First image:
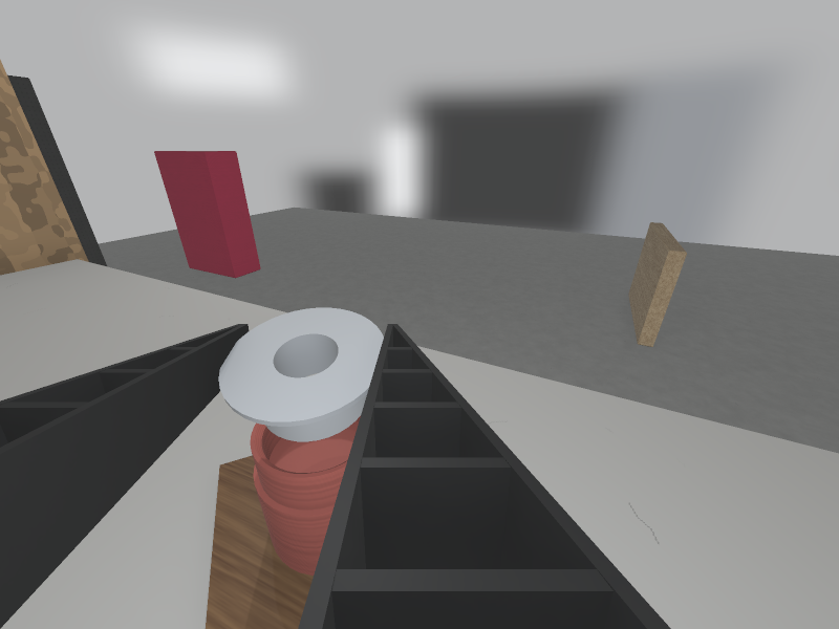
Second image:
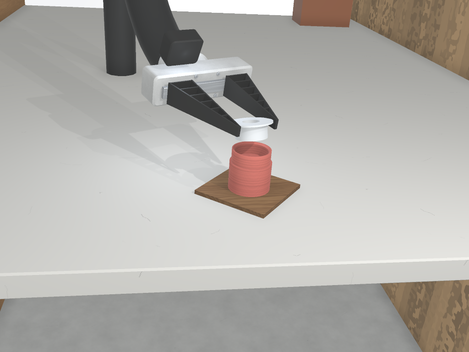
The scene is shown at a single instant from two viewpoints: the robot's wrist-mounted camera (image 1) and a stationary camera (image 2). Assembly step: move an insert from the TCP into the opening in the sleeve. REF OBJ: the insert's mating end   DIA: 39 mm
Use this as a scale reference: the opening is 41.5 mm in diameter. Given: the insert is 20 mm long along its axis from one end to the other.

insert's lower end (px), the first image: [317, 393]
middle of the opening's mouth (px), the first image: [318, 423]
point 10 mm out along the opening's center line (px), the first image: [315, 403]
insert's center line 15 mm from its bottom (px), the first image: [309, 364]
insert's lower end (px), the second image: [251, 137]
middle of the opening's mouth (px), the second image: [251, 148]
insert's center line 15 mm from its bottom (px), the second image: [251, 125]
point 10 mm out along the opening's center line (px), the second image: [252, 141]
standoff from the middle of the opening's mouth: 14.7 mm
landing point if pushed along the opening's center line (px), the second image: [250, 149]
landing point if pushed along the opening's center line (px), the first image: [321, 424]

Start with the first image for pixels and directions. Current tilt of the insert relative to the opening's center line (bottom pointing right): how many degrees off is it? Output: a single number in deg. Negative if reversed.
+4

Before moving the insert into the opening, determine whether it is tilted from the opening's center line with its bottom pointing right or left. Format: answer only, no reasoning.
right

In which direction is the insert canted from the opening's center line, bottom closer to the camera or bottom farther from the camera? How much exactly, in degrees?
farther, 10 deg

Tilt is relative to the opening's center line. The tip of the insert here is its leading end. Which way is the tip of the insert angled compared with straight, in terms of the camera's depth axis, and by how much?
Away from the camera, 10°
